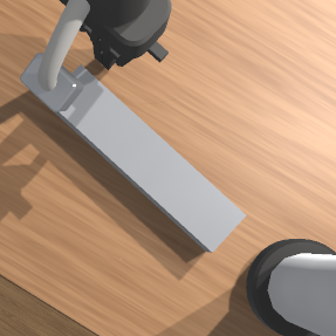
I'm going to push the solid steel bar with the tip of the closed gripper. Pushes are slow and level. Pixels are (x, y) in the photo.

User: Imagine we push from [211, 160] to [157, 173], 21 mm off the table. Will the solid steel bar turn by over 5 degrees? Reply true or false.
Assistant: true
